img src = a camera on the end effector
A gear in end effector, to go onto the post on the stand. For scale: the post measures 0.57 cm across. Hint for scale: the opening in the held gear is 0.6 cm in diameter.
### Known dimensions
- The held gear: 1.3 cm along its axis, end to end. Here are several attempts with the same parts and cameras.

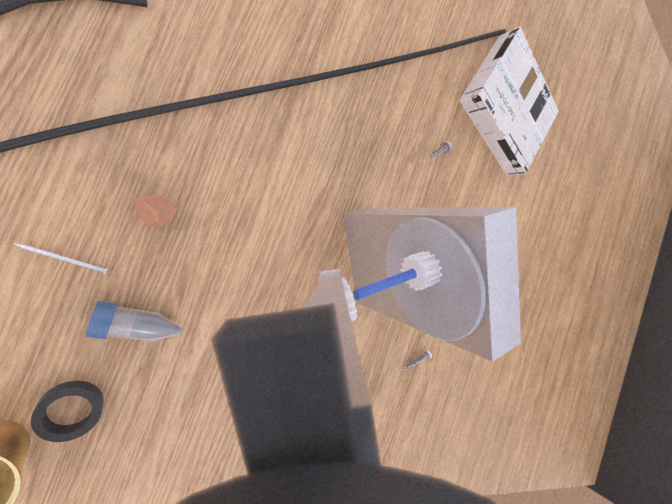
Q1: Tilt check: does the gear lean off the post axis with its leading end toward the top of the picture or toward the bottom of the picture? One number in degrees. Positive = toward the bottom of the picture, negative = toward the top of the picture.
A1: +4
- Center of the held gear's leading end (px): (349, 298)
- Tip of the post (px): (355, 295)
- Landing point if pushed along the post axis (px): (363, 293)

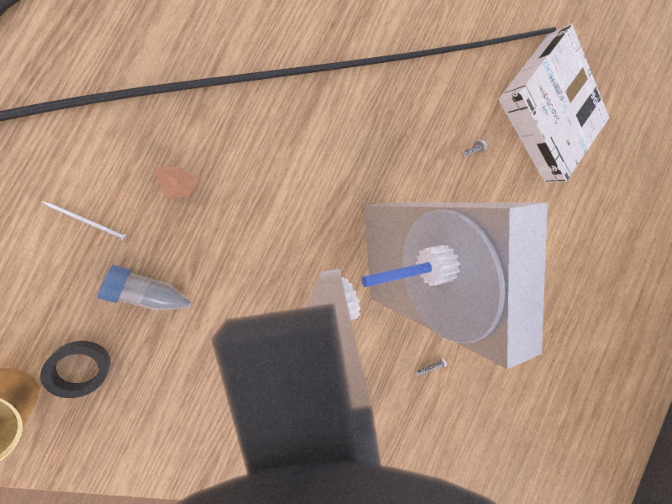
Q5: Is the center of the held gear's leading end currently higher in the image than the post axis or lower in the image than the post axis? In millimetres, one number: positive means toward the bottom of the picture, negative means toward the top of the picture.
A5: +6
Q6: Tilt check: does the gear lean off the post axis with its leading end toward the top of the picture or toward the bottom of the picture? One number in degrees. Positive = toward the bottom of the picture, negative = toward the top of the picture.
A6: -6
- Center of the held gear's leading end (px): (349, 297)
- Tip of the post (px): (364, 281)
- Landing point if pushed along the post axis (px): (365, 293)

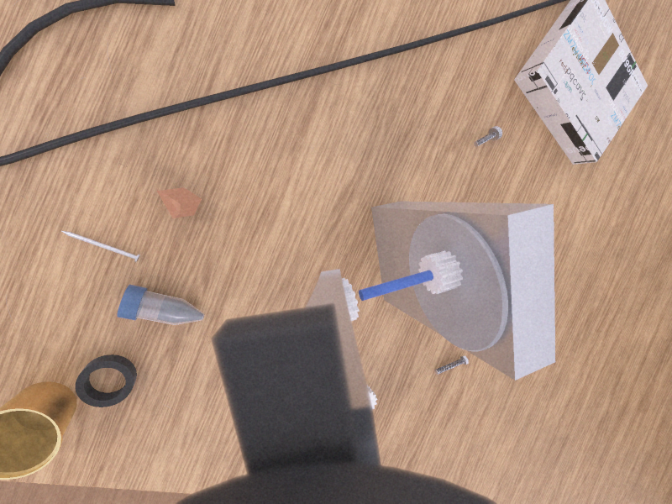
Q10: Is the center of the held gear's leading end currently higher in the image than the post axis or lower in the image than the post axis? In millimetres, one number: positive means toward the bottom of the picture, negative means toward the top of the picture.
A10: 0
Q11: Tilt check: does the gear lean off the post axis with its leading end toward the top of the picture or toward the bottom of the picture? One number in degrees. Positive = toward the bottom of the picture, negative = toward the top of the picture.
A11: 0
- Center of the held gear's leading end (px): (349, 298)
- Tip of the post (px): (361, 295)
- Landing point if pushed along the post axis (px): (361, 295)

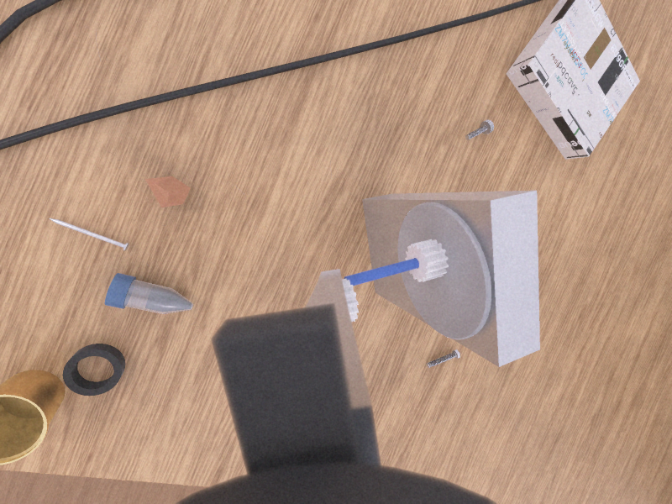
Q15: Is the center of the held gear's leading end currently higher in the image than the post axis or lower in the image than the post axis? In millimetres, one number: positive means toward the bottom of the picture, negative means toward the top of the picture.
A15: +9
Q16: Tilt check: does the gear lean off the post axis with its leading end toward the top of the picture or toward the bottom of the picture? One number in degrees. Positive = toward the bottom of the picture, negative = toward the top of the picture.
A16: +4
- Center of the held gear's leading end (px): (349, 299)
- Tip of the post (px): (346, 282)
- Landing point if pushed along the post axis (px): (351, 299)

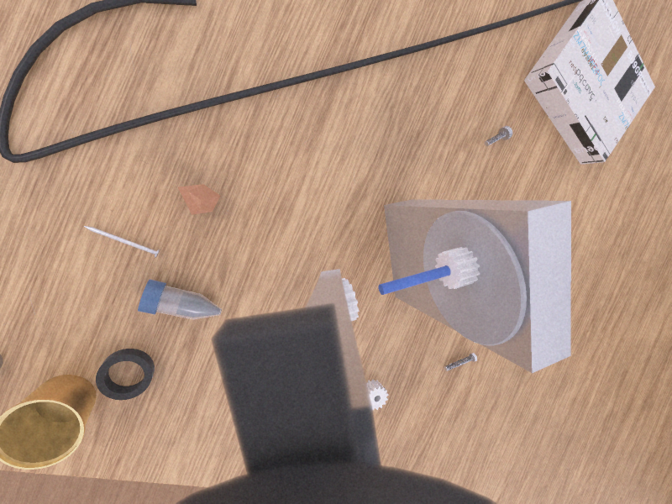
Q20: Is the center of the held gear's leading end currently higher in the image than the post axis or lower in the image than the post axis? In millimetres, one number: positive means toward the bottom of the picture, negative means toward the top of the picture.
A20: 0
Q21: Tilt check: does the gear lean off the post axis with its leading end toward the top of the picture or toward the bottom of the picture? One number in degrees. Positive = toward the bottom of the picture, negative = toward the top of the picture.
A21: 0
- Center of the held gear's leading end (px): (349, 298)
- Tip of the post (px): (381, 289)
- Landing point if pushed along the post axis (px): (381, 289)
